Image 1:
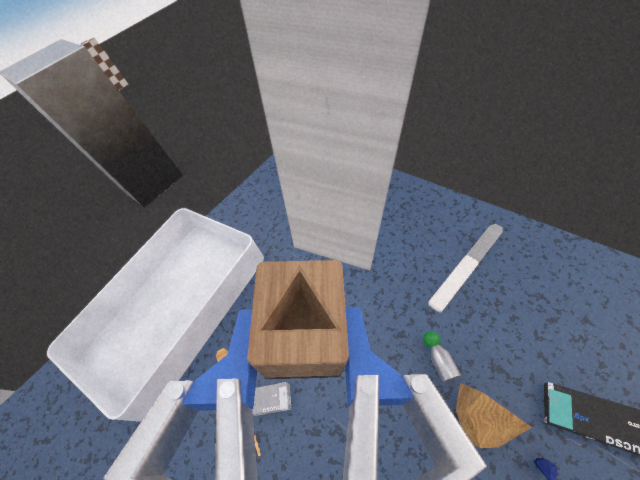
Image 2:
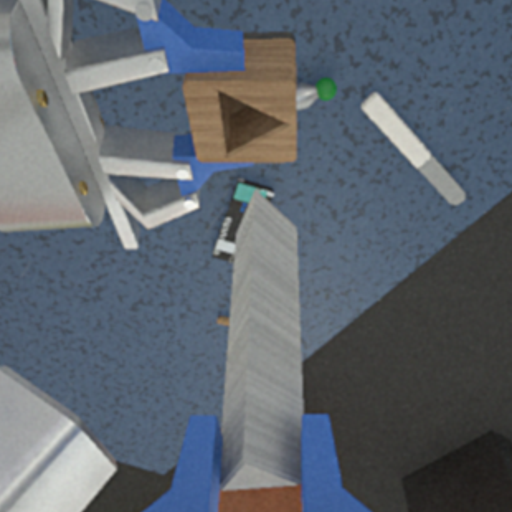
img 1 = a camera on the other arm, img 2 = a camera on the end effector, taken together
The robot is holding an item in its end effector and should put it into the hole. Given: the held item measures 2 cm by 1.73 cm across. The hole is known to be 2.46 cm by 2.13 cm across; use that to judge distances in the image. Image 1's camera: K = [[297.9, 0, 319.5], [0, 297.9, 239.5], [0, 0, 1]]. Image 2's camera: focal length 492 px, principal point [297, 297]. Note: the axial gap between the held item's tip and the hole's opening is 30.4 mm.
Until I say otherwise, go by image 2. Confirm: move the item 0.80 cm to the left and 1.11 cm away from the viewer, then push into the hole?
No. That move goes the wrong way. Swing the item's back end 2° away from the viewer, pivoting on its tip. Roll it 22° anticlockwise, as seen from its back end. Move the item 0.80 cm to the left and 1.11 cm toward the viewer. Then slide it straight in.
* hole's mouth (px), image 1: [298, 307]
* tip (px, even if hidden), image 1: [338, 241]
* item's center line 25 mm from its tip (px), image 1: [339, 171]
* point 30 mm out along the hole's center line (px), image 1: [291, 266]
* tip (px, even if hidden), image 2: [262, 216]
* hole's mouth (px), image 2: [243, 125]
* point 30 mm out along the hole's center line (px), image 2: [238, 186]
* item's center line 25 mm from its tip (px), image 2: [261, 275]
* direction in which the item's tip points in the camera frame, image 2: [-0.02, -0.78, 0.62]
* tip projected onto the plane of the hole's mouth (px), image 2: [265, 155]
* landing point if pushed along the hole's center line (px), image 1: [333, 288]

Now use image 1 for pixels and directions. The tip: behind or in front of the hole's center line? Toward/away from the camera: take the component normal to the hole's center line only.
behind

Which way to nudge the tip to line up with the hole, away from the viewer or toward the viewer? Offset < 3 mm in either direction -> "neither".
toward
